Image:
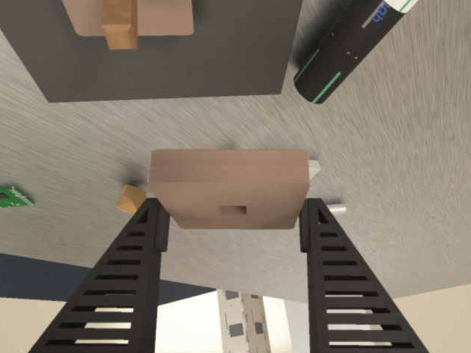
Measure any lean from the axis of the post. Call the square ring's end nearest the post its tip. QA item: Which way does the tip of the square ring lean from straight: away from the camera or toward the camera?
The tip leans 6° toward the camera.
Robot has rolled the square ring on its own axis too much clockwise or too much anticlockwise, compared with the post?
anticlockwise
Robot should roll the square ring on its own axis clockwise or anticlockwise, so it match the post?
clockwise
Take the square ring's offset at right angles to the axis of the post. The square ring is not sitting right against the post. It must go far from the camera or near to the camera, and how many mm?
Near to the camera, by 25 mm.
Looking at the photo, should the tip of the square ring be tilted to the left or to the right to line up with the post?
To the left.
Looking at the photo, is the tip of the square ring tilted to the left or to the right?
To the right.
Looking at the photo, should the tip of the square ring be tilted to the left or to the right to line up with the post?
To the left.
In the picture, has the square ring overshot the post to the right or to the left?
It has overshot to the right.
